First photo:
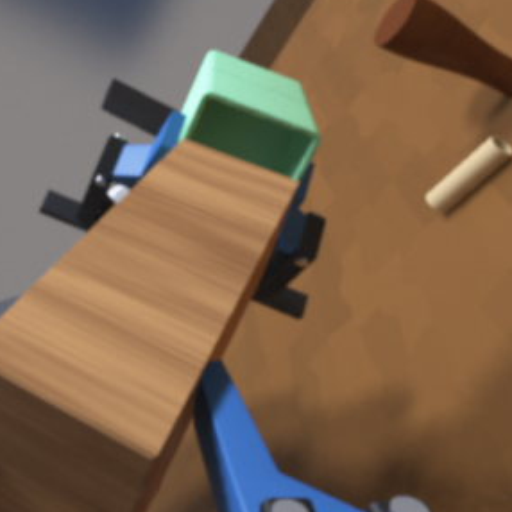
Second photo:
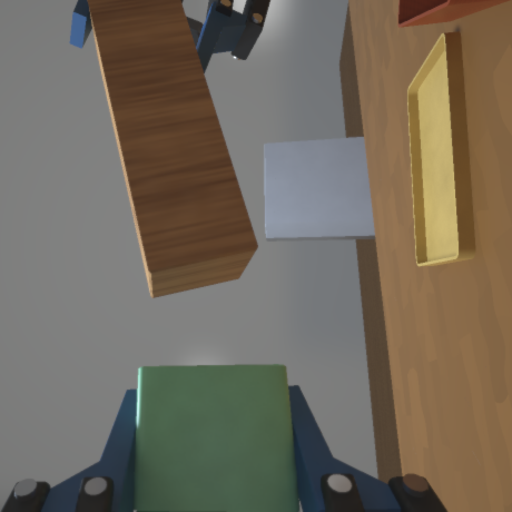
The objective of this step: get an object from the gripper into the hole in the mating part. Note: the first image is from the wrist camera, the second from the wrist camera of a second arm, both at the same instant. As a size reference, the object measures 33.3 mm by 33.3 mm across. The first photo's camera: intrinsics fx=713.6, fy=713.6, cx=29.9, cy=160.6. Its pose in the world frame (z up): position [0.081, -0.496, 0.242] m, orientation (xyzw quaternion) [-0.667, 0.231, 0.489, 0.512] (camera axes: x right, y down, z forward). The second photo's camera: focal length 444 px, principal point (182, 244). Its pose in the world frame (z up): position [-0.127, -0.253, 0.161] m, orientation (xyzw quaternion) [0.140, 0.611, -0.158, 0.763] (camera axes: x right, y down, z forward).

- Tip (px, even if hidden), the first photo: (222, 209)
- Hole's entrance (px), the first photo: (237, 165)
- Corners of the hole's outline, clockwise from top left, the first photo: (208, 97), (314, 139), (265, 231), (166, 190)
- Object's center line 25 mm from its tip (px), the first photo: (196, 246)
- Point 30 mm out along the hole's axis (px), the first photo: (238, 201)
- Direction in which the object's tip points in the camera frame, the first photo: [0.49, -0.33, 0.81]
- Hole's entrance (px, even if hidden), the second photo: (212, 376)
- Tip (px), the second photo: (200, 276)
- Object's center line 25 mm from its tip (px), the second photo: (182, 208)
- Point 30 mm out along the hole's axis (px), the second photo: (210, 283)
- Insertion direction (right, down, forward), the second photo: [0.00, 0.91, -0.42]
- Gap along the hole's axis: 31.2 mm
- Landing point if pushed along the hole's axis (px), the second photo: (202, 374)
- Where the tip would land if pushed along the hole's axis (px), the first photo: (223, 171)
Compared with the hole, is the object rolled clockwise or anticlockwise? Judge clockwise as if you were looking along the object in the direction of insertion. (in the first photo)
Anticlockwise
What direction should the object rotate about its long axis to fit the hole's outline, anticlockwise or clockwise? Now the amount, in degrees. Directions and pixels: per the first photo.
7° clockwise
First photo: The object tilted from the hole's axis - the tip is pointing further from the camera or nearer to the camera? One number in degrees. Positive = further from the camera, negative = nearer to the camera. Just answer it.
-1
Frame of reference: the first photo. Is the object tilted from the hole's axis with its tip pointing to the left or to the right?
Right
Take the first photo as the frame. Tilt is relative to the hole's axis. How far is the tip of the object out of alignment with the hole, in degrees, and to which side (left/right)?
15 degrees, right
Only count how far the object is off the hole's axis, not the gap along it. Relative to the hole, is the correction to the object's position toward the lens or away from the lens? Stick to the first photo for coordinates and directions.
Toward the lens
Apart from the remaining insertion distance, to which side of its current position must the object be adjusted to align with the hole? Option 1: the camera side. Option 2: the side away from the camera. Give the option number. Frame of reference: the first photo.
1
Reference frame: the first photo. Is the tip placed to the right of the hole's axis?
No
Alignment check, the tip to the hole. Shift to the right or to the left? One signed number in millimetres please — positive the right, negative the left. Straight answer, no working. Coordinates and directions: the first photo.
4.3
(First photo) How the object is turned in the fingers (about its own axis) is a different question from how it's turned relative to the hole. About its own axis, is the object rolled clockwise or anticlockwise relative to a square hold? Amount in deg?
15° clockwise
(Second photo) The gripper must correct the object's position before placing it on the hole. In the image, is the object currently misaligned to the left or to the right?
To the left
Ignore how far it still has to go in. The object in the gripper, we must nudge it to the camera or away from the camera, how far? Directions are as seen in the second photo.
Away from the camera, 3.4 mm.
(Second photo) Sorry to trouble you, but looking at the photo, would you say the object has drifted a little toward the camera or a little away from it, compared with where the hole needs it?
toward
